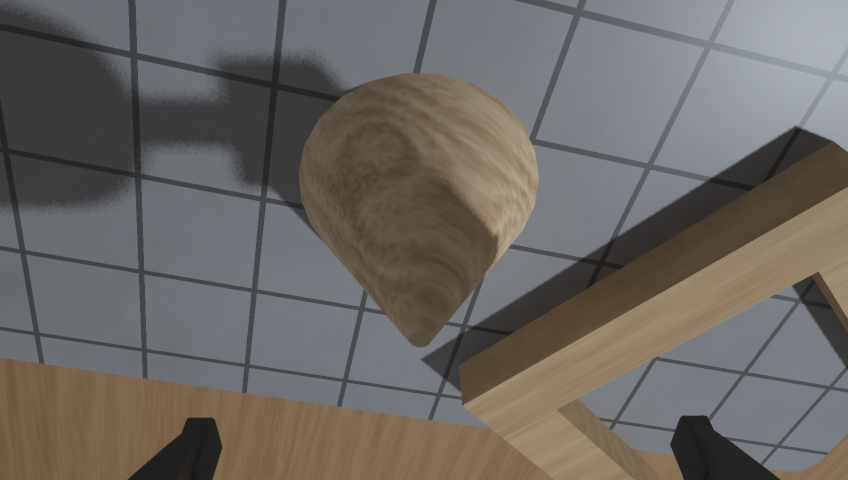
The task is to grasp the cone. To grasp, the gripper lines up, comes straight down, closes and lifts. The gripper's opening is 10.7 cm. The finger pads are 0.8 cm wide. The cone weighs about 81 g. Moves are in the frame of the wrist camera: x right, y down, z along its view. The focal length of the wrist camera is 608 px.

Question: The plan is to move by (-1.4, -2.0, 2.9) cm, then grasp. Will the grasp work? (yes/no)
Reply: no
